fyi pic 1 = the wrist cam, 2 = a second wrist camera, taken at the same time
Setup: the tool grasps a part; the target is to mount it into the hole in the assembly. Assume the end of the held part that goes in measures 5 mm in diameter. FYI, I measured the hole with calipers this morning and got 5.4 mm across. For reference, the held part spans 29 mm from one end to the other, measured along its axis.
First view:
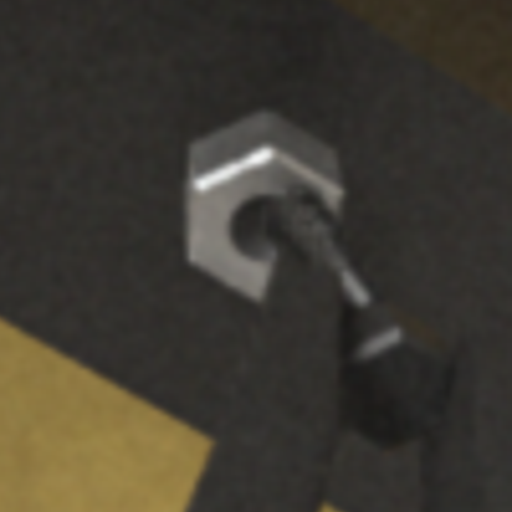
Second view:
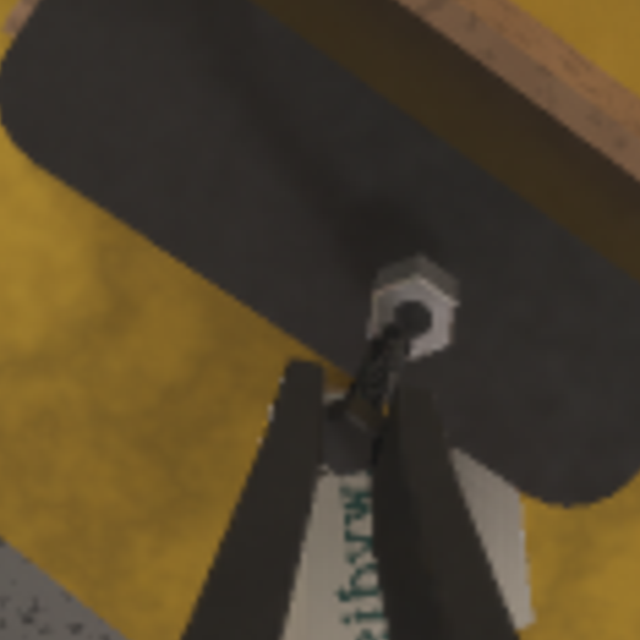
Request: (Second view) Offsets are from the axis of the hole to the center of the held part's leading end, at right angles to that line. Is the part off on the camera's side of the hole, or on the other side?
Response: the other side
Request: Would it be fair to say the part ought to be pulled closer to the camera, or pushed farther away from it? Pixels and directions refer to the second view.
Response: pulled
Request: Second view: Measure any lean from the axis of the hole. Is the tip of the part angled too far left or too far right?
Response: Too far right
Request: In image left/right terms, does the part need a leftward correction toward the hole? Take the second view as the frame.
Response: No
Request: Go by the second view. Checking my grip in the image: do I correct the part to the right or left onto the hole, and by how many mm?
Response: Right, 1.8 mm
